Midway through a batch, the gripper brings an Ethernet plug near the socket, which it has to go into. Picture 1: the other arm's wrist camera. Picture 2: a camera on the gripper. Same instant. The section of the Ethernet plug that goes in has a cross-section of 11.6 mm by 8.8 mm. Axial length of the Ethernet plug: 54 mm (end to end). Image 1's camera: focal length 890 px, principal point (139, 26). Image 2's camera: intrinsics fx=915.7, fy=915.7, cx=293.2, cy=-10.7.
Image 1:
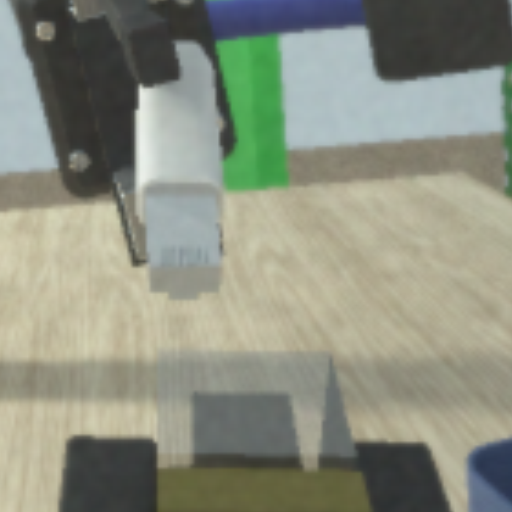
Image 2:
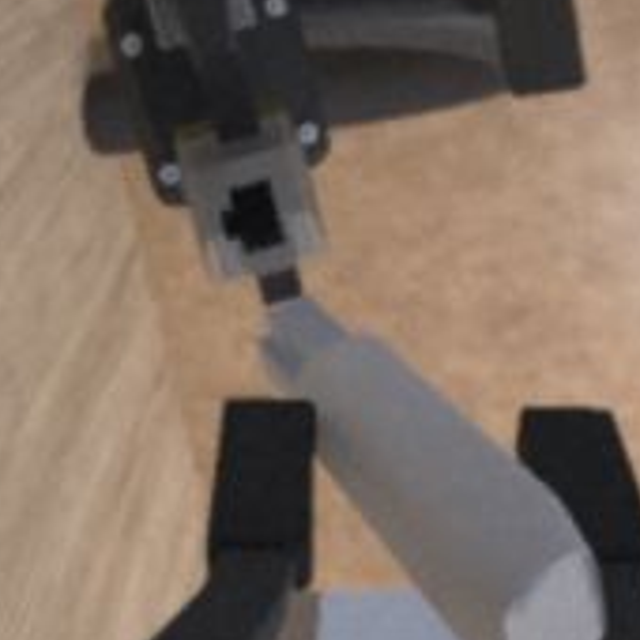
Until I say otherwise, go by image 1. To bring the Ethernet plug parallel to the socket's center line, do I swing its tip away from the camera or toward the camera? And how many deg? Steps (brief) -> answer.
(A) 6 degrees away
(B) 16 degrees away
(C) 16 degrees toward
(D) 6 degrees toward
Tip at (184, 280)
30 mm back along its center line: (178, 144)
If it were straight, that would be at (179, 179)
The difference has a component of 38.1 px toward the camera
At about 4.67 px/mm, that's 38.1 / 4.67 = 8.2 mm
Its back end leans asin(8.2 / 30) = 16° that way, so its tip points away from the camera
Answer: C
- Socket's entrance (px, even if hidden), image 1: (239, 415)
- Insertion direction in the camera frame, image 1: [-0.02, 0.37, -0.93]
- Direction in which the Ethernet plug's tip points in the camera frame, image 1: [0.00, 0.61, -0.79]
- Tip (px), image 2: (294, 338)
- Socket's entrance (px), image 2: (256, 216)
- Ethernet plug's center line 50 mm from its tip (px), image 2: (525, 587)
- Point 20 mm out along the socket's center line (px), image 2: (274, 274)
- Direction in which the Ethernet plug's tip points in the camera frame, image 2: [-0.42, -0.12, 0.90]
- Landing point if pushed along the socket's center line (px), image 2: (267, 249)
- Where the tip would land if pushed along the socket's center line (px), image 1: (190, 412)
